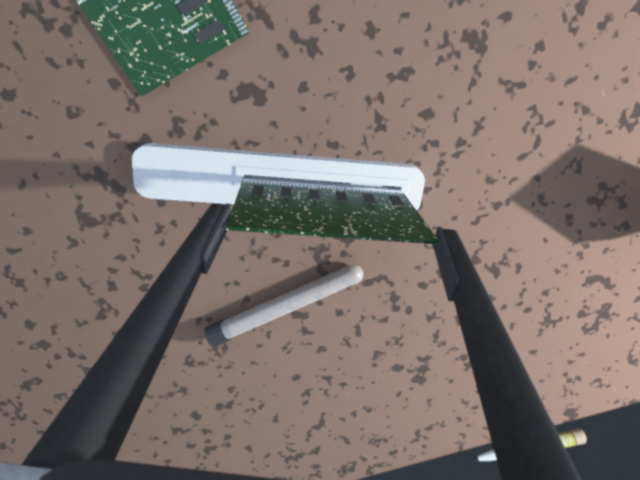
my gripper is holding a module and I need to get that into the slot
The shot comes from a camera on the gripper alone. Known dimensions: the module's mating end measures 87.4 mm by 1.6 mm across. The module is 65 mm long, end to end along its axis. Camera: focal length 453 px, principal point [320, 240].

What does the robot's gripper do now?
It's lined up and straight, so guide it straight in.
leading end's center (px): [324, 187]
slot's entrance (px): [323, 183]
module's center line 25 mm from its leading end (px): [327, 203]
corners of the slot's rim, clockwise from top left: [245, 175], [398, 186], [398, 190], [245, 179]
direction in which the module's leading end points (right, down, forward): [-0.06, -0.41, 0.91]
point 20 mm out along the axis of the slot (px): [326, 194]
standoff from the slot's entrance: 8.9 mm
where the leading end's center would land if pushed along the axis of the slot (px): [323, 182]
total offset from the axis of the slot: 0.2 mm
